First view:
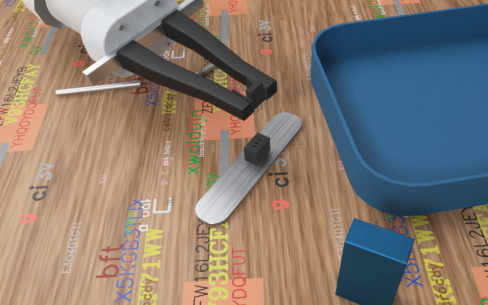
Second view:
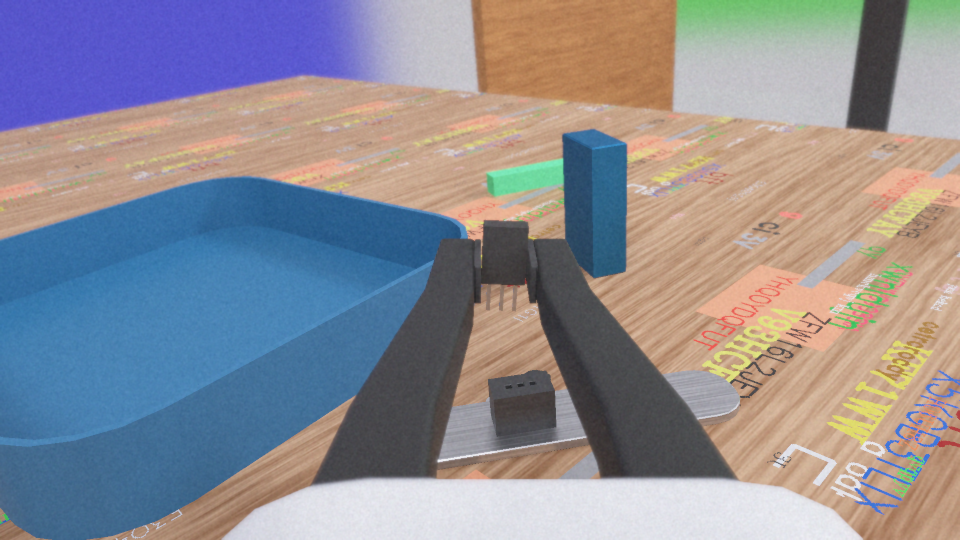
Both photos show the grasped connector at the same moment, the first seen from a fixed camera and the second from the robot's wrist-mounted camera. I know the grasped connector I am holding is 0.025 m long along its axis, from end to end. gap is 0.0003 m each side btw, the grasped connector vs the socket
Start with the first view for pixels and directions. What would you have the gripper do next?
Swing the grasped connector's tail end 4° to the right and 5° further from the camera, pivoting on its tip. Turn it 8° anticlockwise, as seen from its tail end. Shift the grasped connector 1.9 mm to the left and 3.7 mm nearer to the camera. Then slide it straight in.

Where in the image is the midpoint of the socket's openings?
(257, 142)

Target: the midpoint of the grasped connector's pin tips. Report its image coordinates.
(258, 112)

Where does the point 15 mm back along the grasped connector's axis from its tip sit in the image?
(255, 97)

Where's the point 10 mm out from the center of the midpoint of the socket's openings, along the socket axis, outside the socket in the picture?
(256, 132)

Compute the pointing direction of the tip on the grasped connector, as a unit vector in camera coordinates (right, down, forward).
[0.13, 0.59, 0.79]

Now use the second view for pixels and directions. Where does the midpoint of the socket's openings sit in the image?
(520, 384)

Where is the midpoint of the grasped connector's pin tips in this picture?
(500, 309)

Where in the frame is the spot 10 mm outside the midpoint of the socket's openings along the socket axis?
(518, 354)

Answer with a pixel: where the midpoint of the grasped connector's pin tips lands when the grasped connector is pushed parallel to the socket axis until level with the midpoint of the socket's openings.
(506, 387)

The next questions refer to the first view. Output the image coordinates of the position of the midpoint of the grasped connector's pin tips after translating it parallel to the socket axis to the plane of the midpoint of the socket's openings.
(259, 138)
